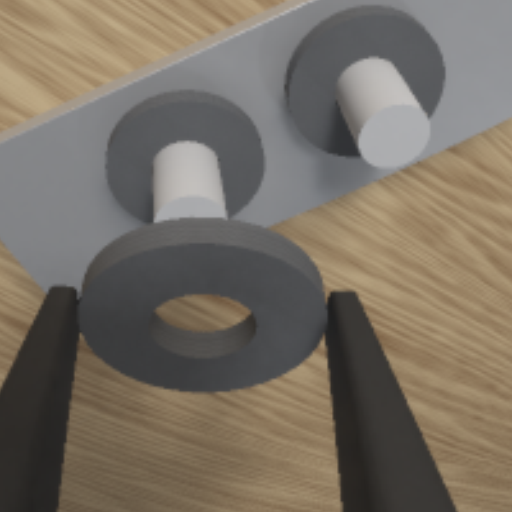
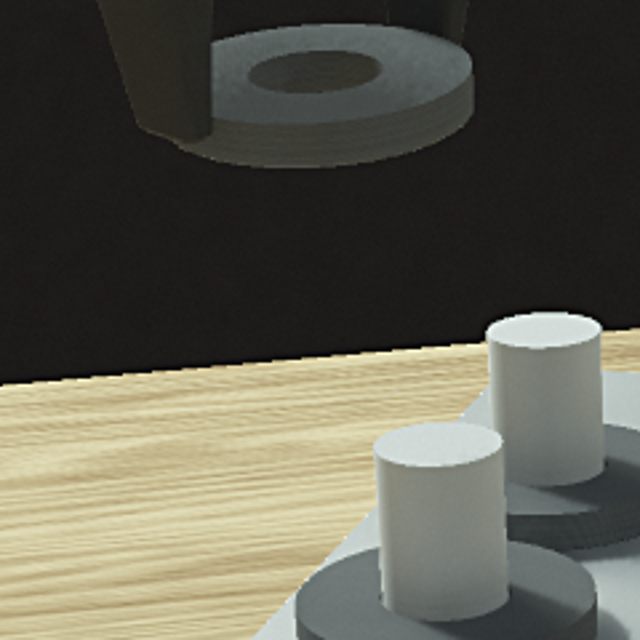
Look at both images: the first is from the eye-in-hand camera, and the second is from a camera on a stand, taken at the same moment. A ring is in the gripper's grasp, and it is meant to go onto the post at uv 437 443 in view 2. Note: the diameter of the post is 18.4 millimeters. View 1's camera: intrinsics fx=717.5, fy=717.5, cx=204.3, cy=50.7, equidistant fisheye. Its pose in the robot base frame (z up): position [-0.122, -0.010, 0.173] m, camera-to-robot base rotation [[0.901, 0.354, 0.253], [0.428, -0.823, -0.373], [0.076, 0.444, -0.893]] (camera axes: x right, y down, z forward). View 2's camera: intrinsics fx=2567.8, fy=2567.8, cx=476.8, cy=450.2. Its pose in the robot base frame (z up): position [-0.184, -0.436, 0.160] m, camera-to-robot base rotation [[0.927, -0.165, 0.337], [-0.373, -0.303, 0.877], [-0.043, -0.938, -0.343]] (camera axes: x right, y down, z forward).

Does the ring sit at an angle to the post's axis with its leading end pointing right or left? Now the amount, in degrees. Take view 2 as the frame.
0°
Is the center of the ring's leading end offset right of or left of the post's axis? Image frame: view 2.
Left
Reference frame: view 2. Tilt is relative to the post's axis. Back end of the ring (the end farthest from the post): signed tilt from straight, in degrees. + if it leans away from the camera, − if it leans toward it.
-7°
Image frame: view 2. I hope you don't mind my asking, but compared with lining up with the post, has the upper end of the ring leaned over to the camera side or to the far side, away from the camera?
Camera side
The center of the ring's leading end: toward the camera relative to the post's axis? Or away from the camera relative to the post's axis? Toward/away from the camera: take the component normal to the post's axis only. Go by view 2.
Away
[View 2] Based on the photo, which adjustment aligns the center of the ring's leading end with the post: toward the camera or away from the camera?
Toward
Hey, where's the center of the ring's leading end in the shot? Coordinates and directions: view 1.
[202, 301]
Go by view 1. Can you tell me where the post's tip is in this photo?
[190, 224]
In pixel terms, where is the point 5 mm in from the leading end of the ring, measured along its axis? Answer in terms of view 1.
[202, 322]
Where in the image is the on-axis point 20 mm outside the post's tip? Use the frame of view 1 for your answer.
[196, 280]
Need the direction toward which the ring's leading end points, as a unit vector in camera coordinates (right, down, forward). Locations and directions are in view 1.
[0.01, -0.51, 0.86]
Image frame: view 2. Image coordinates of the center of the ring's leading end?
[318, 114]
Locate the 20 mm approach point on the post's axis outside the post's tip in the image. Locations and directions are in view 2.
[431, 309]
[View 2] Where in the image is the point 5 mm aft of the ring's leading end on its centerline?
[315, 80]
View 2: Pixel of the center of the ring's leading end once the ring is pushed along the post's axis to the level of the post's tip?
[338, 417]
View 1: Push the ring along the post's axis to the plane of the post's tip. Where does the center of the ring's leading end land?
[188, 159]
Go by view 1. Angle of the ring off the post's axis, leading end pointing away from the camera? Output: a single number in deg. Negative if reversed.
-4
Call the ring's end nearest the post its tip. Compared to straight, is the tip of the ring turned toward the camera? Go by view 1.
Yes
